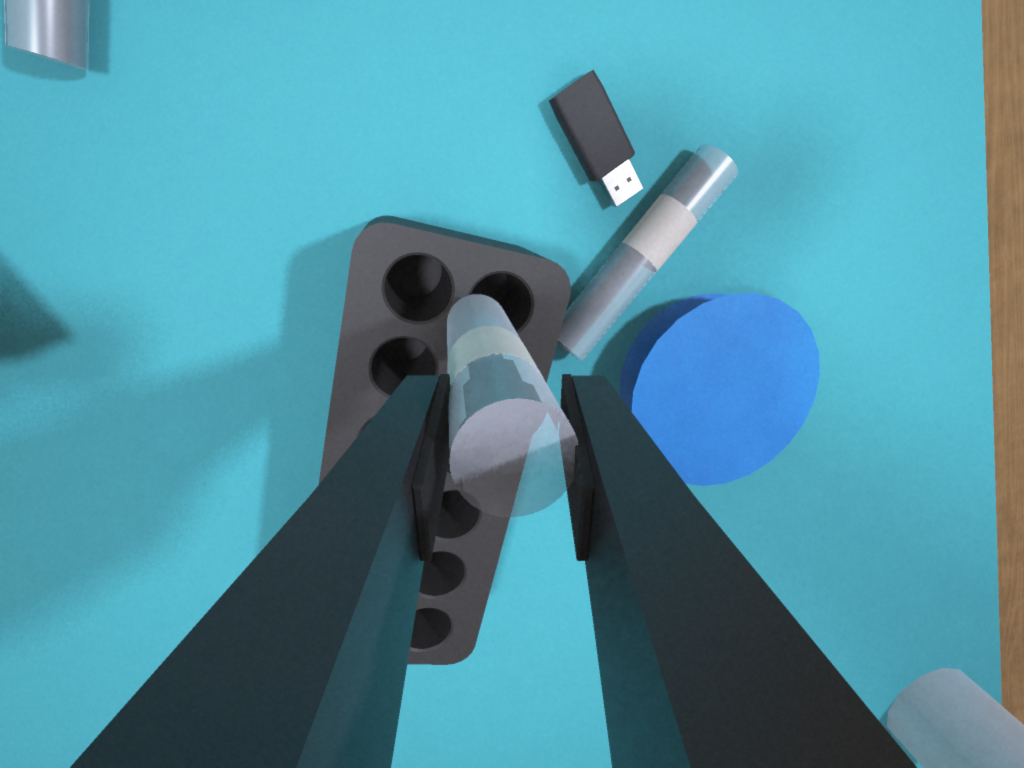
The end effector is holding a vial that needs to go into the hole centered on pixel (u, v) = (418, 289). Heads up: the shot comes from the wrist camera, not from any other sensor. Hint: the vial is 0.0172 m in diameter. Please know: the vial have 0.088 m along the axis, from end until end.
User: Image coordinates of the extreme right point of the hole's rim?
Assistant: (452, 288)
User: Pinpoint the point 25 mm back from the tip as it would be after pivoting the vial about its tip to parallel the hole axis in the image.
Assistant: (491, 347)
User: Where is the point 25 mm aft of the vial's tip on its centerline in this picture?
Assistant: (482, 344)
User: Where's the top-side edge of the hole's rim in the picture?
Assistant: (416, 255)
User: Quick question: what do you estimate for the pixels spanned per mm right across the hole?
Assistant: 3.5
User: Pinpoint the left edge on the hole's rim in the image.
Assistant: (384, 290)
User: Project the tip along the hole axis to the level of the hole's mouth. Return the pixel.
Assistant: (472, 316)
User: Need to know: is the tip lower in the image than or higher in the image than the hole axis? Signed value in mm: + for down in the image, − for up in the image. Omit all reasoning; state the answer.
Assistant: 9.0
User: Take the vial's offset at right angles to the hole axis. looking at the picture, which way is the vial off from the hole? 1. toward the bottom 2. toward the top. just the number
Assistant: 1
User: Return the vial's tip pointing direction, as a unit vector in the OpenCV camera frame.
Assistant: [-0.12, -0.31, 0.94]
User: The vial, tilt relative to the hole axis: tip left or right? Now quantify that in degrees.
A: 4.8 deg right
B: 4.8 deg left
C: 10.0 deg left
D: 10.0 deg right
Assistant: A
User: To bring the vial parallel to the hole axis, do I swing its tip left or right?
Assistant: left
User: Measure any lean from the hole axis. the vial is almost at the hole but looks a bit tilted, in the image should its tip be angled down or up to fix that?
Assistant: its tip should be angled up.
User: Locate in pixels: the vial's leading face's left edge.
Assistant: (449, 324)
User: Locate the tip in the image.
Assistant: (476, 323)
